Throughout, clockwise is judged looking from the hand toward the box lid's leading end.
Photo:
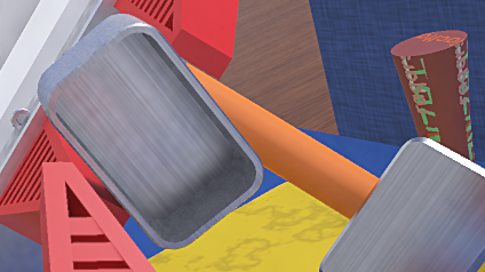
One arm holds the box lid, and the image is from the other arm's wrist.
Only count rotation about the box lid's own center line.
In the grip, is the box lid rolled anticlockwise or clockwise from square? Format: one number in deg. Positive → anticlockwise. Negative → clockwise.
20
